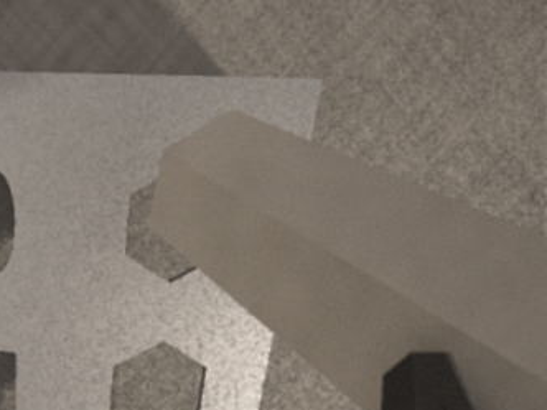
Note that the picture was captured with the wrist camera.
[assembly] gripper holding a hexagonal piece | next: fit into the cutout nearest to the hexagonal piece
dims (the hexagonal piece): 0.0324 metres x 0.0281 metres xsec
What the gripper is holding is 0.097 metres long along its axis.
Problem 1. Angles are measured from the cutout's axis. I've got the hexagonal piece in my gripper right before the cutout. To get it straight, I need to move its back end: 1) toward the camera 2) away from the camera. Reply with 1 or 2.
1
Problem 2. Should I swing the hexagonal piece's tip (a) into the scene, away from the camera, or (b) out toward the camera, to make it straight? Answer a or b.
a
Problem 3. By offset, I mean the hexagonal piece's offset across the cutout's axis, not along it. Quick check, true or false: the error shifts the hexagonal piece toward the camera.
True
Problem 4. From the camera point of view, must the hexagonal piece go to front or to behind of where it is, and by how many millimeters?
To behind, 8.6 mm
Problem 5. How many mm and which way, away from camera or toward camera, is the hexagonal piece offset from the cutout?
8.6 mm toward the camera.
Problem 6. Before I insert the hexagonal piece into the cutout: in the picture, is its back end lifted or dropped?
Dropped
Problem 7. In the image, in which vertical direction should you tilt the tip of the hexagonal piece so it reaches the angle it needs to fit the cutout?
Down
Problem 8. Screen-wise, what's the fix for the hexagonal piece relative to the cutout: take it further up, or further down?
Take it further down on the screen.
